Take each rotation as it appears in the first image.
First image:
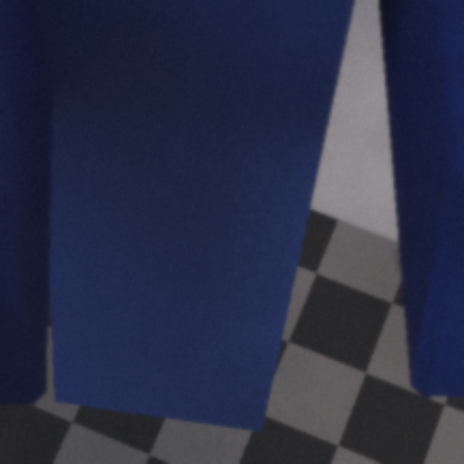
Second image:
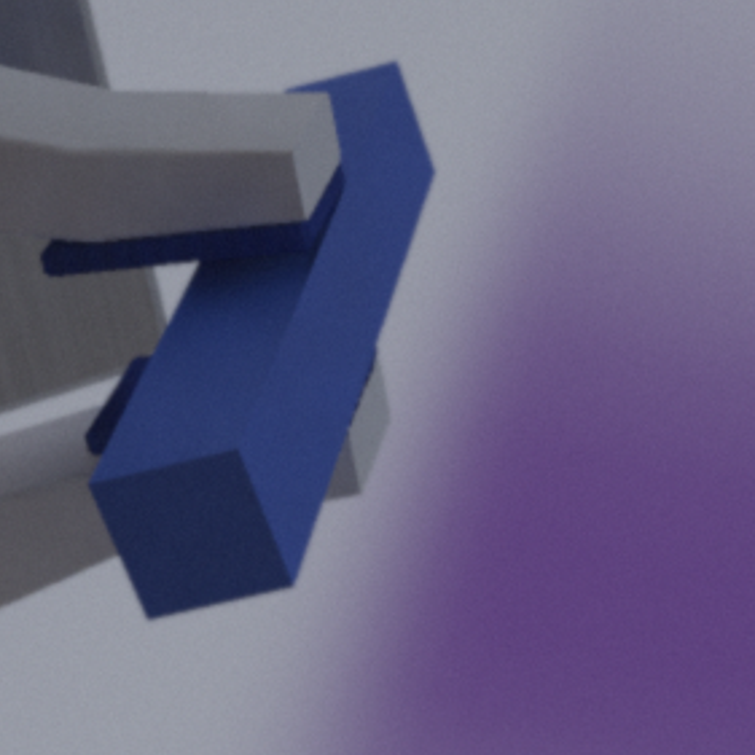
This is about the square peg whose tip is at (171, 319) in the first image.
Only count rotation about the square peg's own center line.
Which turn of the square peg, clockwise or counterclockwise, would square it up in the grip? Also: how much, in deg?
Counterclockwise, 8.3 deg
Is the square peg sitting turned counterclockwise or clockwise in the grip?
Clockwise
